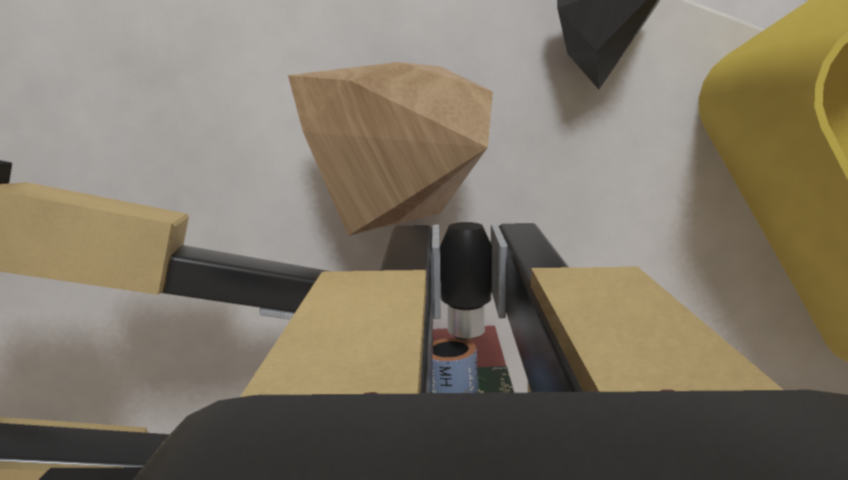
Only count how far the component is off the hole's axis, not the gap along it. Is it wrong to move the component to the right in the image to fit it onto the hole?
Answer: Yes

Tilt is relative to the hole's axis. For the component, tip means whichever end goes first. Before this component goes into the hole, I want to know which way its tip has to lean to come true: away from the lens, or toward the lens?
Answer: Toward the lens

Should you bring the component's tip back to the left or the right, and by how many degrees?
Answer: The right, 3°

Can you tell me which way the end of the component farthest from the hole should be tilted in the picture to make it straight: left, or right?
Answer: Left

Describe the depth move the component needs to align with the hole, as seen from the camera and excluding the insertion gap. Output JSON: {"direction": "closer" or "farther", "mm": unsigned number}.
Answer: {"direction": "closer", "mm": 5.1}

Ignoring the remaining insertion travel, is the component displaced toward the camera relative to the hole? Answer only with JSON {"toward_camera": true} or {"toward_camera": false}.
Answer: {"toward_camera": false}

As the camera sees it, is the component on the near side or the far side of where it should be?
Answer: the far side
